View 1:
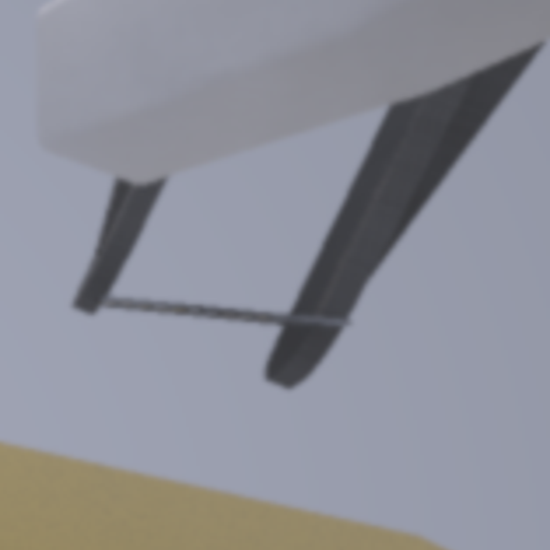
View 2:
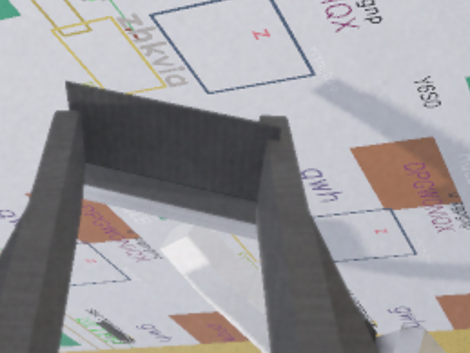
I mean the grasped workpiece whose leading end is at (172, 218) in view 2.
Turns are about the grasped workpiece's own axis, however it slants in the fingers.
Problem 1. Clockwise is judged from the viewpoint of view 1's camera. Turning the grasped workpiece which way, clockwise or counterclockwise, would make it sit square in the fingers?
clockwise
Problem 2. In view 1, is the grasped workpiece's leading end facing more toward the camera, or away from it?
toward
